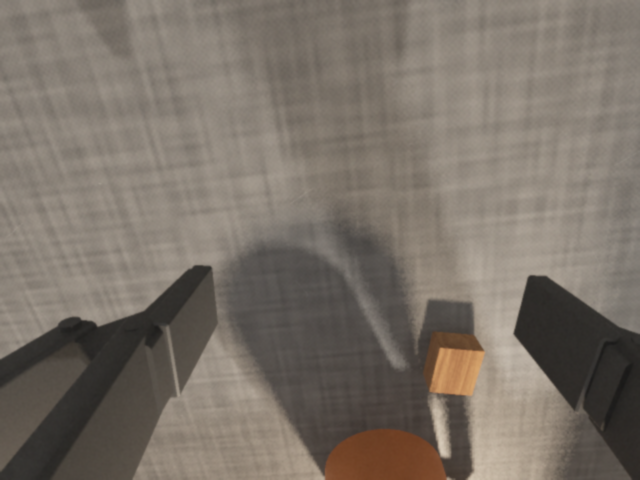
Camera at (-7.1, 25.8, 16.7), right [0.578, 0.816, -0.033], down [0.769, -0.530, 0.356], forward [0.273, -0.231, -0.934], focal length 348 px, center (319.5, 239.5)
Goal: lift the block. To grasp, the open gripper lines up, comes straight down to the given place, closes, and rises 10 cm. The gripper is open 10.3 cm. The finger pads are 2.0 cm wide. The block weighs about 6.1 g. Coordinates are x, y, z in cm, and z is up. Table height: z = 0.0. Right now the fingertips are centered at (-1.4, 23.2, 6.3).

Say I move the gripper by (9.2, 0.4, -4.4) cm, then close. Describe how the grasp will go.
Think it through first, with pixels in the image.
Open fingertips: (360, 376) and (558, 384)
Their height above the table: 1.9 cm
Way in: clear.
Between the pads: nothing. They close 0.5 cm short of it.
Answer: The fingers miss it, and close on air.

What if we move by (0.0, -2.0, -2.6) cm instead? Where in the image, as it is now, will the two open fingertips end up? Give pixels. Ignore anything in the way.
(199, 288) and (442, 296)

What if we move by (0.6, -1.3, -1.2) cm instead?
(210, 308) and (478, 317)

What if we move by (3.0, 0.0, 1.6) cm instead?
(261, 387) and (583, 399)

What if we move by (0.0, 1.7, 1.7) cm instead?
(241, 296) and (605, 307)
